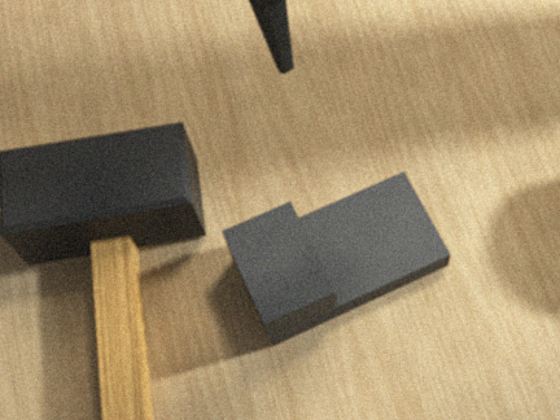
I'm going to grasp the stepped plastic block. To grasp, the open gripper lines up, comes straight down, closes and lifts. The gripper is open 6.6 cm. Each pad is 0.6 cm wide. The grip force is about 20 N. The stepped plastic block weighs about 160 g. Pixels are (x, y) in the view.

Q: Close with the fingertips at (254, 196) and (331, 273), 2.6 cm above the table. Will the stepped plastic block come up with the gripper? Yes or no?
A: No
